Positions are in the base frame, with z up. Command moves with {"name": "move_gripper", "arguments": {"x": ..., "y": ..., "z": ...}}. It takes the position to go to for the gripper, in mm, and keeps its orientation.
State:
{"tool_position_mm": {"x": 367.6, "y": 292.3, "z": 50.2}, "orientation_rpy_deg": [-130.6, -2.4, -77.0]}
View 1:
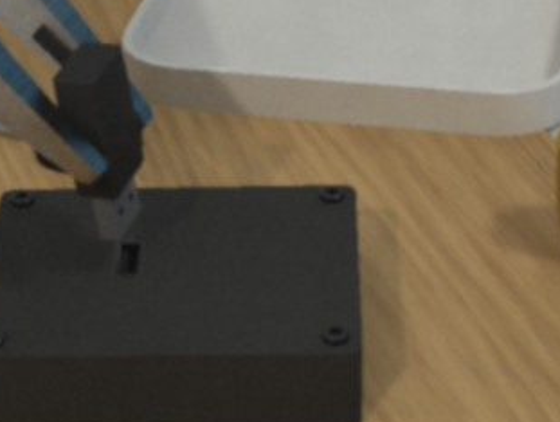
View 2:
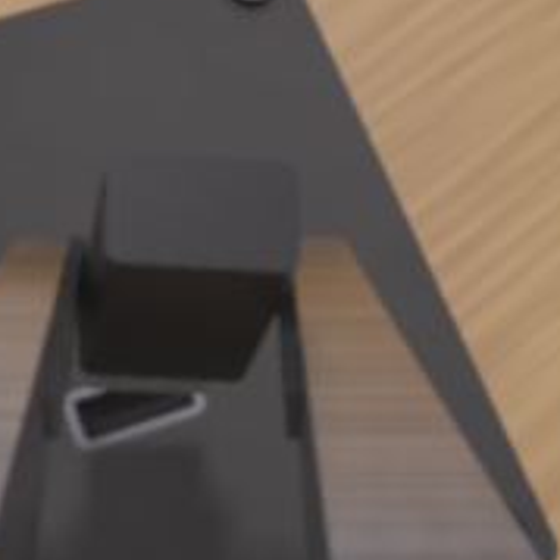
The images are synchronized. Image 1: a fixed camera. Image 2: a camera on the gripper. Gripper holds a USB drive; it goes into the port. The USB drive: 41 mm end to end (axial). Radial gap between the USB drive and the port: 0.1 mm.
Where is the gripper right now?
{"x": 367.6, "y": 292.3, "z": 50.2}
